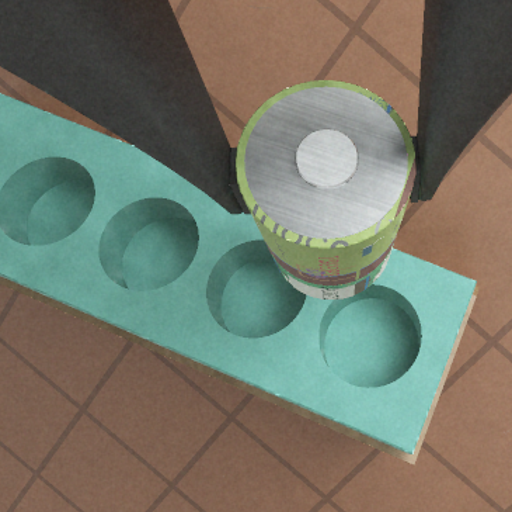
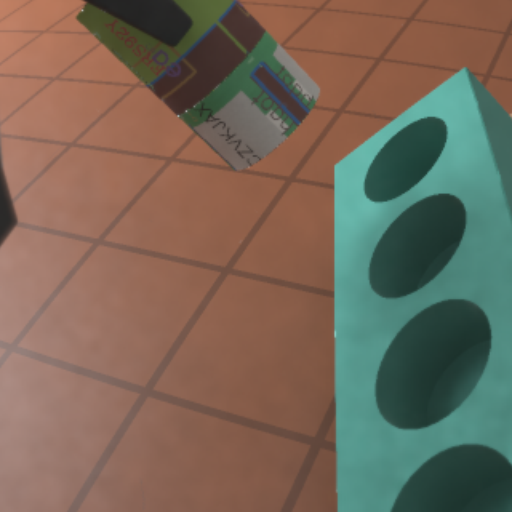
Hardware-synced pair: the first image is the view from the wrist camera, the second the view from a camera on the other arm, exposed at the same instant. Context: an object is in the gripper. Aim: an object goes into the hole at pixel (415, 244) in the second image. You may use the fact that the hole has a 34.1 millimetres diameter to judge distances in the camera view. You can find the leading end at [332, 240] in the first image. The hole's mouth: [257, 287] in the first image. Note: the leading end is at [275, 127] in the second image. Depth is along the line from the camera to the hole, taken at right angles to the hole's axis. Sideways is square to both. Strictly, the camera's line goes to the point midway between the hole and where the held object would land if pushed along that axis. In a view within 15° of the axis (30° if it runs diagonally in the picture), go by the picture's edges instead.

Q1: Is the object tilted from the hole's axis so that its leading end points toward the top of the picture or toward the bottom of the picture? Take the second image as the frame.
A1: down
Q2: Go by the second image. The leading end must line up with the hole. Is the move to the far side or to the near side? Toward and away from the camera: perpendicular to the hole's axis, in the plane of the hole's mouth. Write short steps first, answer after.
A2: The second image: leading end at [275, 127], hole at [415, 244]
The first image: leading end at [332, 240], hole at [257, 287]
Let g be the gap along the axis, d the offset away from the second image's camera, and s the offset downward in the second image
s ≈ 0.7 mm
In the second image it looks 50.6 mm out along the axis: 0.84 g + 0.54 d = 50.6
In the first image it looks 23.7 mm across the axis (right is positive): 0.8 d + 0.59 s = 23.7
Solving: g = 41.5 mm, d = 29.1 mm
Answer: near side
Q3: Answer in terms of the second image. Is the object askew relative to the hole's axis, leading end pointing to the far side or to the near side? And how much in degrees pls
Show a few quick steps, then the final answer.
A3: If it were straight, the object would be seen about 71° from end-on
It's seen about 75° from end-on
Its back end leans 75 - 71 = 4° to the far side, so its leading end points to the near side
Answer: near side, 4 degrees
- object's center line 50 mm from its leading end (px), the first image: [328, 180]
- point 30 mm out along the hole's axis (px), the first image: [236, 261]
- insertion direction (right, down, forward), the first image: [-0.02, 0.36, 0.93]
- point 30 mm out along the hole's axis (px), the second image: [339, 178]
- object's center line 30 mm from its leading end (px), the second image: [200, 52]
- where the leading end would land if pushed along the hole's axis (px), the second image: [374, 212]
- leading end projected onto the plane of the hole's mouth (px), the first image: [342, 280]
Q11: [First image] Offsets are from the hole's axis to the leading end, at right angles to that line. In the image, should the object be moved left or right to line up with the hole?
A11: Left
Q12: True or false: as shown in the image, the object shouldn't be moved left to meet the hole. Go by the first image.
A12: False
